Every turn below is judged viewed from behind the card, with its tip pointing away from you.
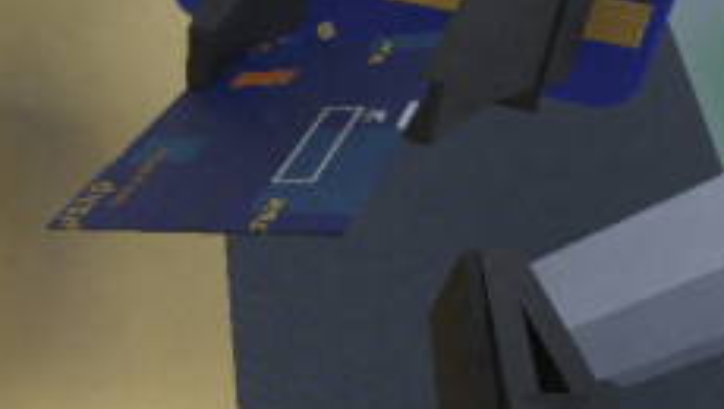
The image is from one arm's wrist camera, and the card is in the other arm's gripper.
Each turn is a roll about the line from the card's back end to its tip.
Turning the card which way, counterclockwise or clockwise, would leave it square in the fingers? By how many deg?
counterclockwise, 15.8°
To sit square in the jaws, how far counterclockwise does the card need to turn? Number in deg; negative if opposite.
+15.8
